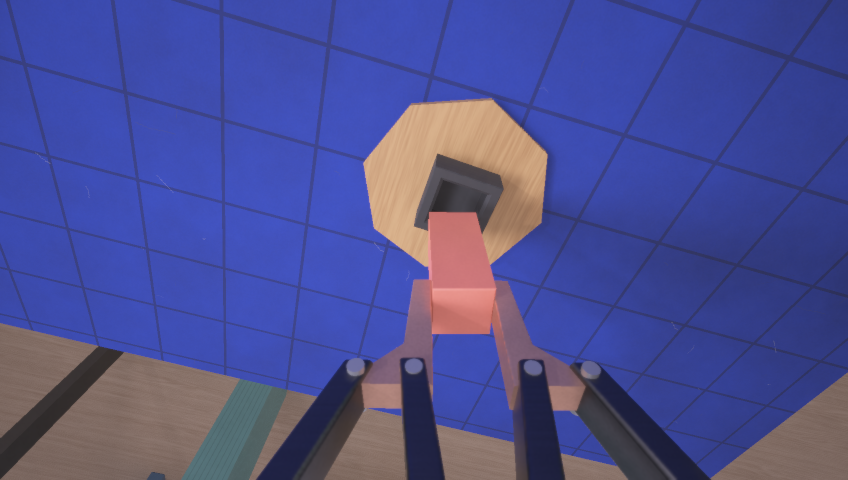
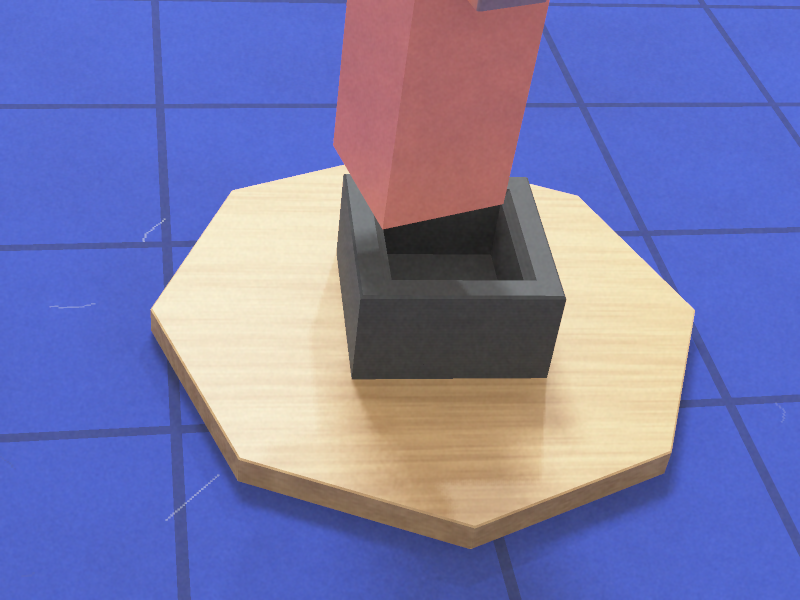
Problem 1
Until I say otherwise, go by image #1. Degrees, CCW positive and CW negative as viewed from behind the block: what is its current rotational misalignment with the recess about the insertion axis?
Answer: 17.4°

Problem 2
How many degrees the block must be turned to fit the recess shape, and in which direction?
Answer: 17.4° clockwise

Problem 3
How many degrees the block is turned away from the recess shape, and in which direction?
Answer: 17.4° counterclockwise

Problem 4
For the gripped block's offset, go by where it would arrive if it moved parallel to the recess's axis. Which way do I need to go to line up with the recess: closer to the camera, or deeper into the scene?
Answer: Closer to the camera.

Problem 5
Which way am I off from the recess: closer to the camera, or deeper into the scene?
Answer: Deeper into the scene.

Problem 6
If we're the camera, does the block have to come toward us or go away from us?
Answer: toward us

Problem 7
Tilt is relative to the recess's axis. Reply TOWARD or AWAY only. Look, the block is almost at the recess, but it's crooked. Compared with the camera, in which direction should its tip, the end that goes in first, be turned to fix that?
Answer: AWAY

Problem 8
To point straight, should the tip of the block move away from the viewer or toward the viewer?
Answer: away

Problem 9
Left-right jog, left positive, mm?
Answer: -2.6 mm

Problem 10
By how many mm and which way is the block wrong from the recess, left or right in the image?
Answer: 2.6 mm left

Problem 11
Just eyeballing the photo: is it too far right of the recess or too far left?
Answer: It's too far left.

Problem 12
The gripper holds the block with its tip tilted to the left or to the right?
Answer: The tip is tilted to the left.

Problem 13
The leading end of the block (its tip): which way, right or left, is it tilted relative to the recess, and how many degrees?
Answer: Left, 4.7°
